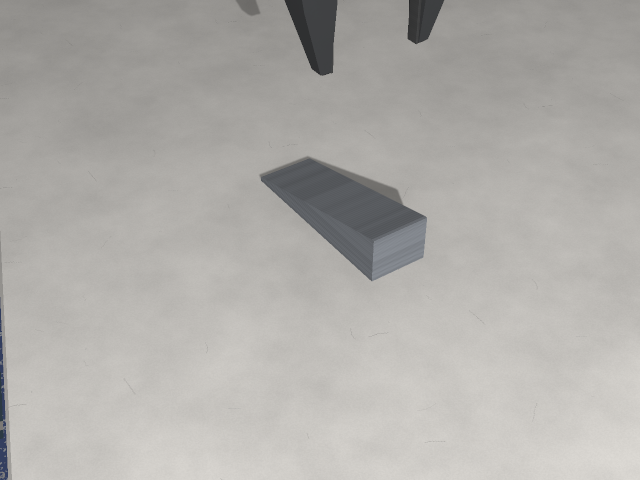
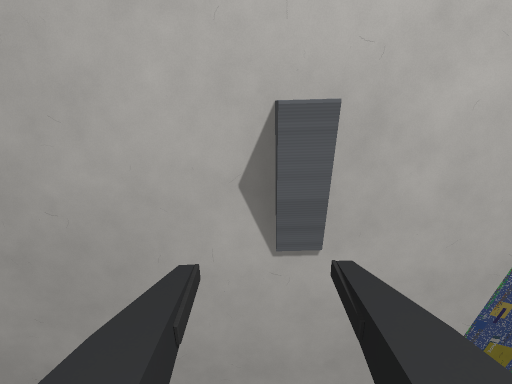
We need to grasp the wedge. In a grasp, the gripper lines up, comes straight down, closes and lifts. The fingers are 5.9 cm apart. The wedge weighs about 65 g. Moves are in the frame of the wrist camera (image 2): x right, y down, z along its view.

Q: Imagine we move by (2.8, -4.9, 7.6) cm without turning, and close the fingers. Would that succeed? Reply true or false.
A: true
